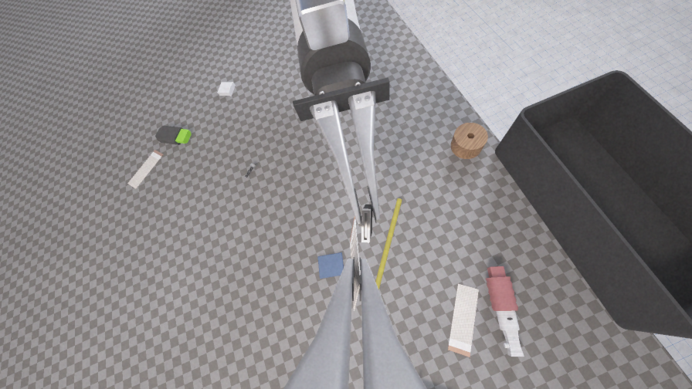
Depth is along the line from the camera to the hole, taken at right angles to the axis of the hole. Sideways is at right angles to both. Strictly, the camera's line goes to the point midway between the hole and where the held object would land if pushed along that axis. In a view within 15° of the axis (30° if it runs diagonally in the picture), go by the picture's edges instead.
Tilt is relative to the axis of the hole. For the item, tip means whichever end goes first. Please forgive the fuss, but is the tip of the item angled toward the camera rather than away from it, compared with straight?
Yes

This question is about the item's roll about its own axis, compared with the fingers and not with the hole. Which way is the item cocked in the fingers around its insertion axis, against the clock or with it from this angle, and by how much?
With the clock, 9.0°

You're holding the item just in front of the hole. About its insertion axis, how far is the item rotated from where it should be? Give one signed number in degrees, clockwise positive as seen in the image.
+9.6°

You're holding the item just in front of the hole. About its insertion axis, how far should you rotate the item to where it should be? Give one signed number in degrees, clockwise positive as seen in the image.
-9.6°

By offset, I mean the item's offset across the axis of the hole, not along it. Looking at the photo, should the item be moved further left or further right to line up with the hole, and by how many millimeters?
Further right, 7.6 mm

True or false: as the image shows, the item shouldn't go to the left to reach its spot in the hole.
True

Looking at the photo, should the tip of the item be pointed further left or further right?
It should be pointed further right.

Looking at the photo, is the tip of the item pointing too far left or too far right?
It's pointing too far left.
